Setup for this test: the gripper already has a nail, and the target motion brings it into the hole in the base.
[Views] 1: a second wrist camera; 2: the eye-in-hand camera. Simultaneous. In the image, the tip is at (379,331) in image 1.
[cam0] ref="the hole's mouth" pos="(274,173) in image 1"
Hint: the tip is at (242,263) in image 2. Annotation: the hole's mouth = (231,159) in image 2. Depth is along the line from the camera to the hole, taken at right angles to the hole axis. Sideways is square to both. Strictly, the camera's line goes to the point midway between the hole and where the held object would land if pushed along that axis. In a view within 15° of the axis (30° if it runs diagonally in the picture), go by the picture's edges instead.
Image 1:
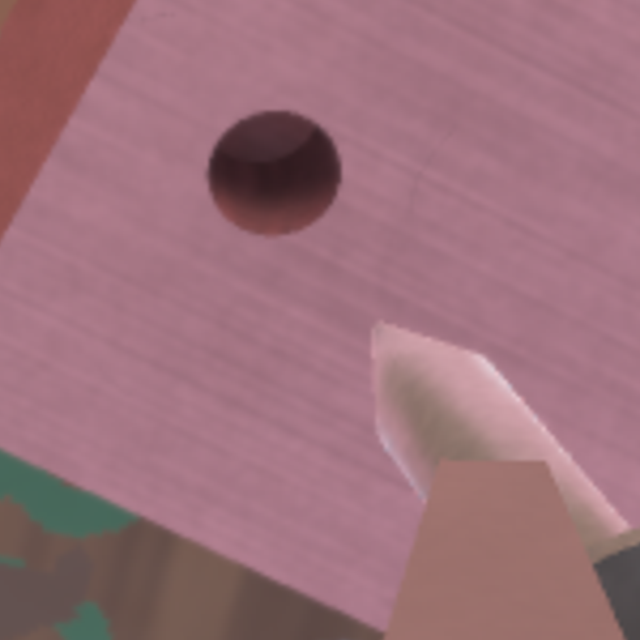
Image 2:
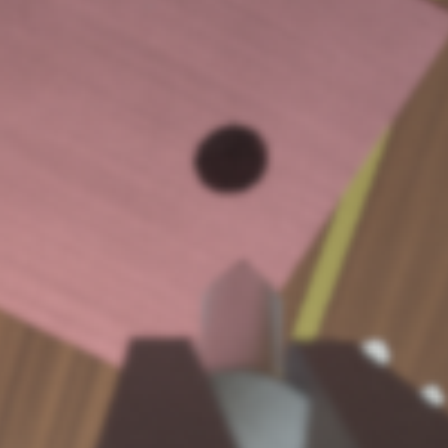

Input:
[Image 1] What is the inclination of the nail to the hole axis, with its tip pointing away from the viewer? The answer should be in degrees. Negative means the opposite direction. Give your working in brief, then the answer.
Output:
Tip at (379,331)
10 mm back along its center line: (452,423)
If it were straight, that would be at (405,424)
The difference has a component of 11.9 px away from the viewer
At about 21.64 px/mm, that's 11.9 / 21.64 = 0.5 mm
Its back end leans asin(0.5 / 10) = 3° that way, so its tip points toward the viewer
Final answer: -3
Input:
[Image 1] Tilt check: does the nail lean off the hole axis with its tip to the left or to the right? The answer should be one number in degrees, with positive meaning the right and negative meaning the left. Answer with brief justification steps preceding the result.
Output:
Tip at (379,331)
10 mm back along its center line: (452,423)
If it were straight, that would be at (405,424)
The difference has a component of 45.7 px to the right
At about 24.14 px/mm, that's 45.7 / 24.14 = 1.9 mm
Its back end leans asin(1.9 / 10) = 11° that way, so its tip points to the left
Final answer: -11
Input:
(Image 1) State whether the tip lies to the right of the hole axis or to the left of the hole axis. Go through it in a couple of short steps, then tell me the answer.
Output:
Tip at (379,331), hole at (274,173)
Gap along the axis ≈ 22.5 mm
Pushed straight in, it lands at (333,160)
Its miss has a component of 60.4 px to the right
Scale that way ≈ 19.61 px/mm
Offset = 60.4 / 19.61 = 3.1 mm
Final answer: Right
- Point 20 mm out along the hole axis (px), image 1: (307,324)
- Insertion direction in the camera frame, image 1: [0.02, -0.38, 0.93]
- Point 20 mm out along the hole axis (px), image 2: (275,242)
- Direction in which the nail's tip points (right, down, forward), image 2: [0.21, -0.36, 0.91]
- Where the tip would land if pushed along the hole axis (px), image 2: (197,167)
